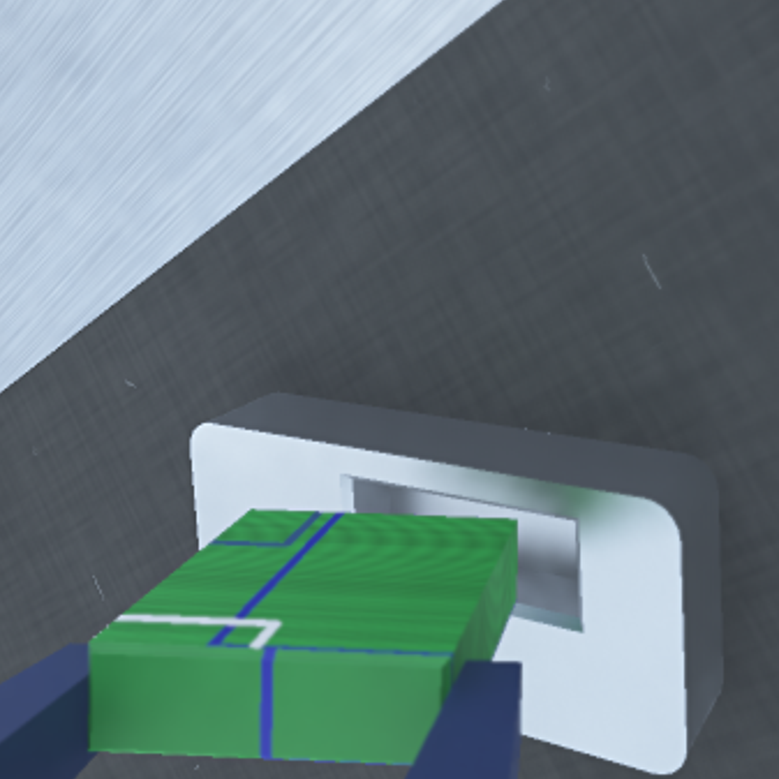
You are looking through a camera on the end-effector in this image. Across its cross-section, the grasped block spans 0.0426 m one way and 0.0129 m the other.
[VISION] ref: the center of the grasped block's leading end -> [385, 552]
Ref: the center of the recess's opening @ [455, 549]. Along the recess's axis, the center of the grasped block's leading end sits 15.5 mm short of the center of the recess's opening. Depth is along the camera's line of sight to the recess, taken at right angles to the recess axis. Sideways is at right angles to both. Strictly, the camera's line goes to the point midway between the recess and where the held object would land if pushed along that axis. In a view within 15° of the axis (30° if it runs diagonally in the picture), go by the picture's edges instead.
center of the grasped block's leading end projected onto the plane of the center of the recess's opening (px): [444, 507]
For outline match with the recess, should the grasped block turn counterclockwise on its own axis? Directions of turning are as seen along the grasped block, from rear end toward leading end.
yes
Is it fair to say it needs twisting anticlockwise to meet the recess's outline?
Yes
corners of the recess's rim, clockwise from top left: [346, 482], [570, 525], [575, 622], [352, 570]
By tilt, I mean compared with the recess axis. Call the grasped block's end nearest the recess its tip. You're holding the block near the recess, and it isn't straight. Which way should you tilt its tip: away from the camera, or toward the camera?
toward
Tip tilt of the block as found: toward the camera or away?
As found, the tip is tilted 19.8° away from the camera.
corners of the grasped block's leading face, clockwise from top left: [259, 512], [513, 521], [512, 591], [257, 581]
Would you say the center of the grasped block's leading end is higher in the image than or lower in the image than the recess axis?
higher
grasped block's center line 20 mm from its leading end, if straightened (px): [289, 624]
